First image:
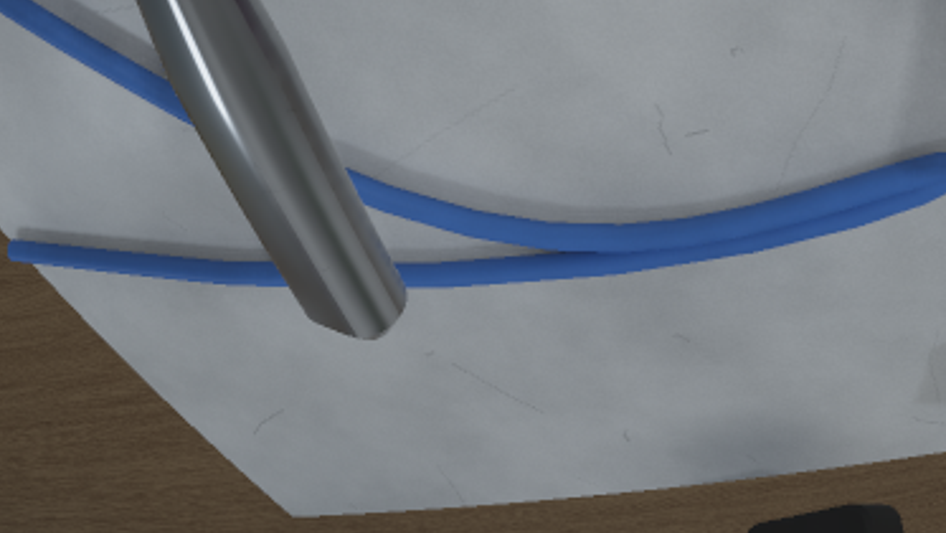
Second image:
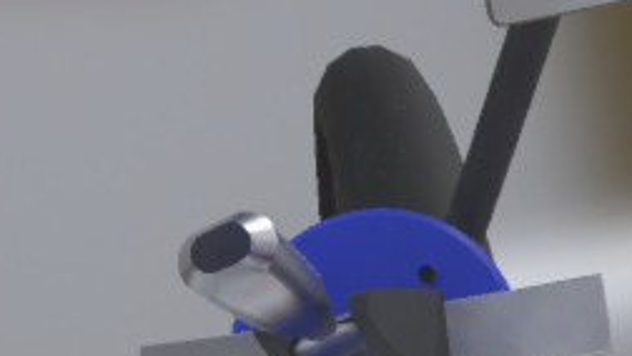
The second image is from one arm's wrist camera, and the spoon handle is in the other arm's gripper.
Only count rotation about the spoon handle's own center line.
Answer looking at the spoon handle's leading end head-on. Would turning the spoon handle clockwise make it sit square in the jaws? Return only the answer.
yes
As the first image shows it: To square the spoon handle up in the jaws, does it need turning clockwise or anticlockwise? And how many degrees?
17° anticlockwise
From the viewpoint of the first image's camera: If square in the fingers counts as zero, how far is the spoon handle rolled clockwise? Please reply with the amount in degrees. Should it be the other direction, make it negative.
17
